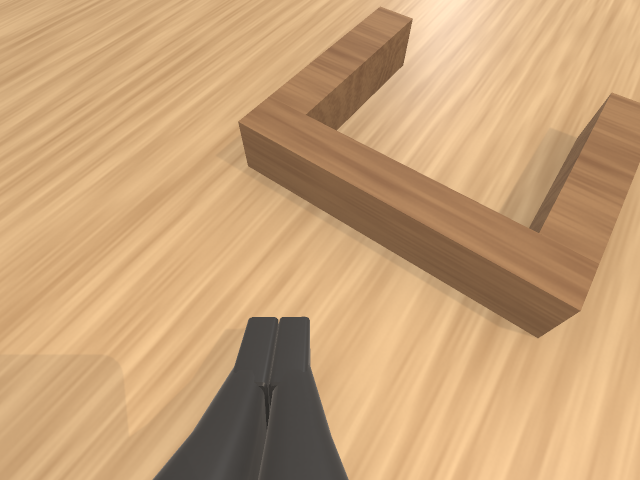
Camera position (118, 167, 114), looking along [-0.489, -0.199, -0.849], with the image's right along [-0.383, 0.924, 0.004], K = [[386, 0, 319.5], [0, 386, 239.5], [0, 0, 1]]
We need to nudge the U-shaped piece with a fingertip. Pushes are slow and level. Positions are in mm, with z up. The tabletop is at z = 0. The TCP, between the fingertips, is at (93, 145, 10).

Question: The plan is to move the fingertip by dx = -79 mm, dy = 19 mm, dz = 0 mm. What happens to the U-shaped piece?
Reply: It slides along with almost no turn.

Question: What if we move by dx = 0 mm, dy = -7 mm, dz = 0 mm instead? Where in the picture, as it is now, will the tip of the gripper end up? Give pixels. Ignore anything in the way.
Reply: (256, 334)

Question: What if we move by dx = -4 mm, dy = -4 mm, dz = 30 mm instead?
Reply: (261, 277)
